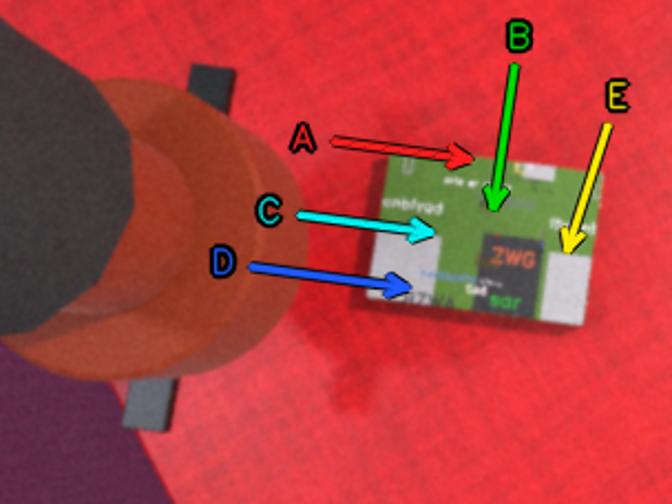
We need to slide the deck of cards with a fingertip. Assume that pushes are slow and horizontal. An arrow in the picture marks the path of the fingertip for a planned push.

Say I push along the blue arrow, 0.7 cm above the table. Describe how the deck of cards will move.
It slides, and turns counterclockwise by about 10° (seen from above).

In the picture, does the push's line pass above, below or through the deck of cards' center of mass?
Below it

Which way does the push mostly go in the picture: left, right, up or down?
right

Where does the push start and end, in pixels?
From [252, 267] to [406, 287]
